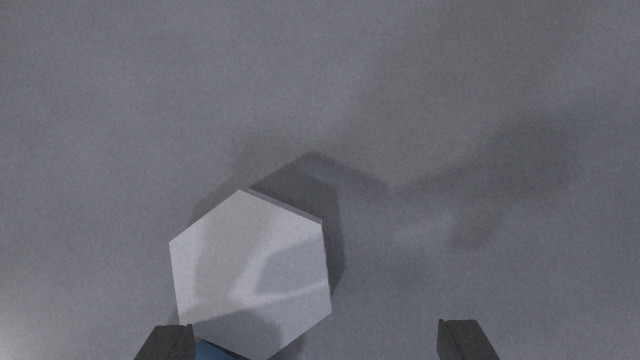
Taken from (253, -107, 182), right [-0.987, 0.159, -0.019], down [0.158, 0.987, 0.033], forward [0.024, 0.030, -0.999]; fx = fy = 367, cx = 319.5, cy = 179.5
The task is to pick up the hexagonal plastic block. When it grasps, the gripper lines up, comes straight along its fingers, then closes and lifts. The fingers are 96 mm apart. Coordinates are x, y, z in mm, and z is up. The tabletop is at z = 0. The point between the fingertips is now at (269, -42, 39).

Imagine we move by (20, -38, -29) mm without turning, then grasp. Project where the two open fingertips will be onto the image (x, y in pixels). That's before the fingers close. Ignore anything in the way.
(162, 238) and (365, 234)

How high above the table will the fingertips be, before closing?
10 mm

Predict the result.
It's held firmly, and lifts cleanly.
